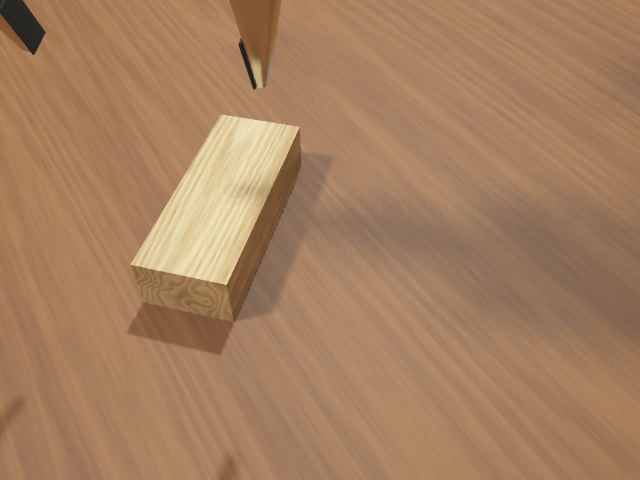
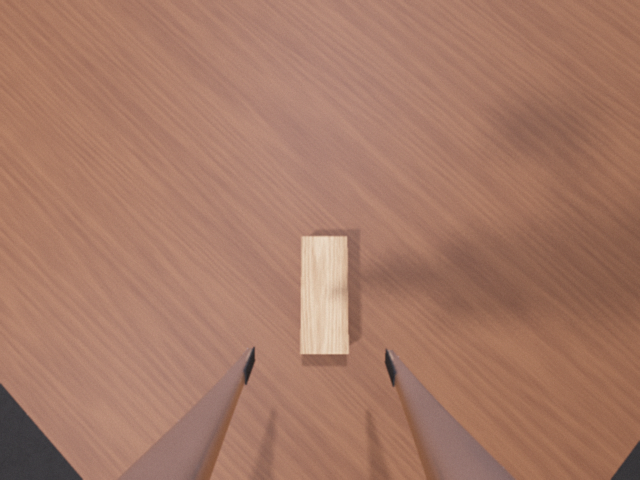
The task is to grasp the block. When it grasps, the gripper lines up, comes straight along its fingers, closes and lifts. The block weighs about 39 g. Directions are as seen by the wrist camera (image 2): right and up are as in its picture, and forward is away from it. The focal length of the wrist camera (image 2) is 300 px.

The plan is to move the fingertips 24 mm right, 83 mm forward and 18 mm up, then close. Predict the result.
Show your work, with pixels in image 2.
Open fingertips: (309, 290) and (393, 291)
Their height above the table: 14 mm
Way in: a finger hits the block at (308, 299).
Answer: A finger hits the block on the way in.

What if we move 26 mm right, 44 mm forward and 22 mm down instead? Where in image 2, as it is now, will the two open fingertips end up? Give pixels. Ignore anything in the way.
(309, 361) and (410, 362)

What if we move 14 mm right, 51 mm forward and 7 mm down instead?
(291, 335) and (388, 336)

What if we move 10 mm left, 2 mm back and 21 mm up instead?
(234, 312) and (366, 314)

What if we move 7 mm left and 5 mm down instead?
(241, 364) and (371, 365)

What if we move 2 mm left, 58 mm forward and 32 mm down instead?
(270, 368) and (363, 370)

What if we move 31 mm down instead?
(255, 416) and (385, 417)

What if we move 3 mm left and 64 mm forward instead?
(270, 319) and (361, 320)

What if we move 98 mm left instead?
(60, 353) and (189, 355)
